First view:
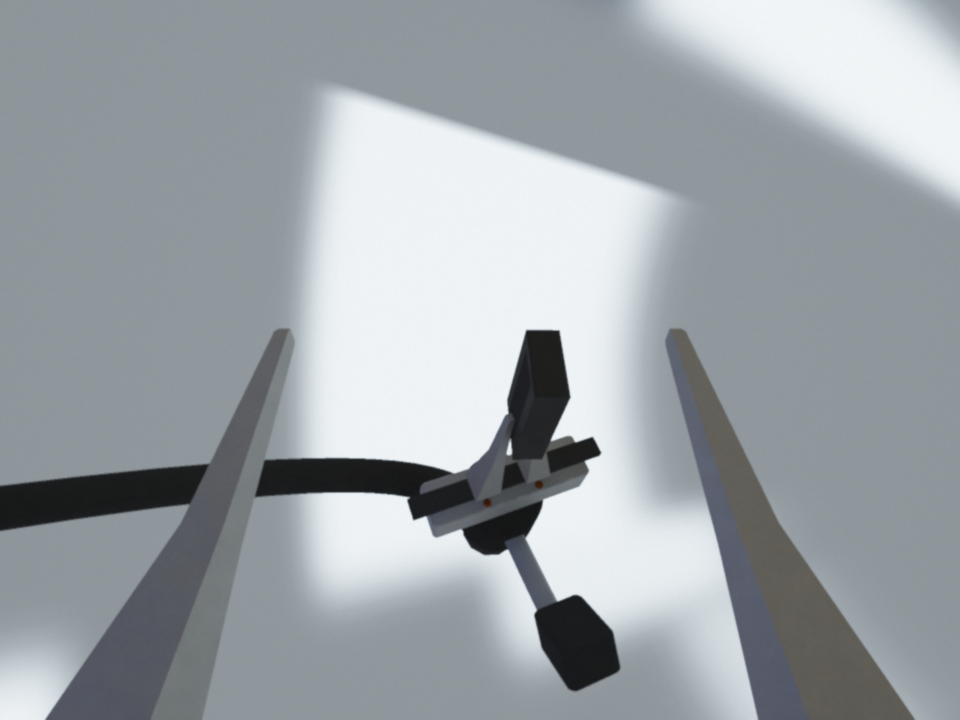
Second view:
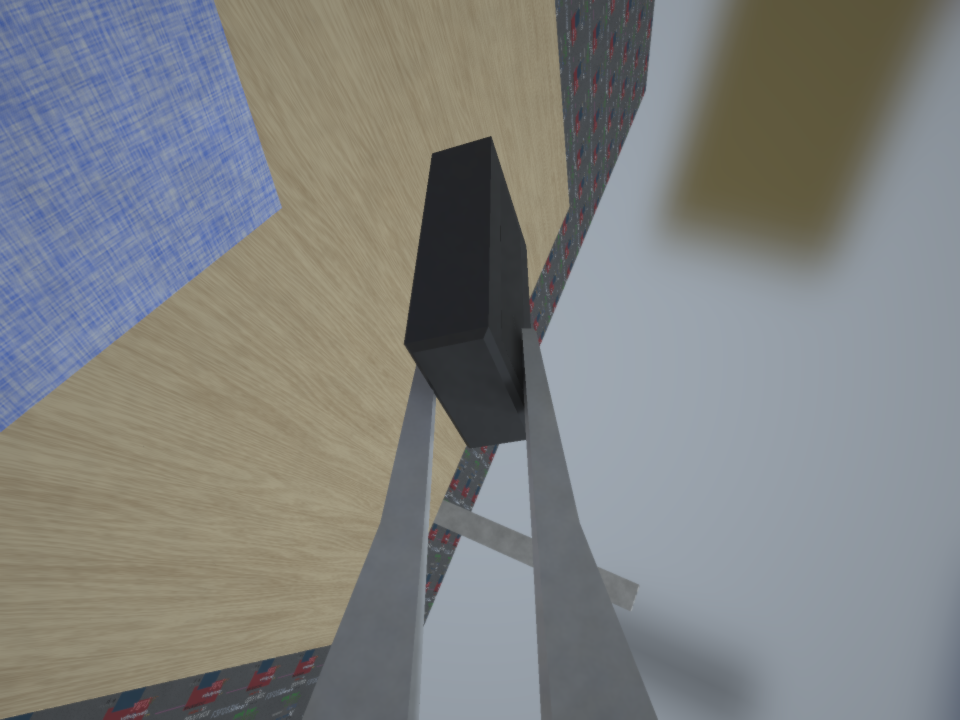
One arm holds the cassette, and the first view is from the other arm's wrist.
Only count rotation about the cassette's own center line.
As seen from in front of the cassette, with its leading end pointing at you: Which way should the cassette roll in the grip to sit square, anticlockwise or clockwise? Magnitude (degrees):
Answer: anticlockwise, 18°
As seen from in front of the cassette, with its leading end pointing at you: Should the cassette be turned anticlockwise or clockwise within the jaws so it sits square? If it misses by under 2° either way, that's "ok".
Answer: anticlockwise
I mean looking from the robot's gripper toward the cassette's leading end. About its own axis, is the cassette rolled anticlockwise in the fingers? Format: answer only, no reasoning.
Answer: yes
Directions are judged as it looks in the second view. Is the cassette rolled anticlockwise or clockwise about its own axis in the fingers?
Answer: anticlockwise
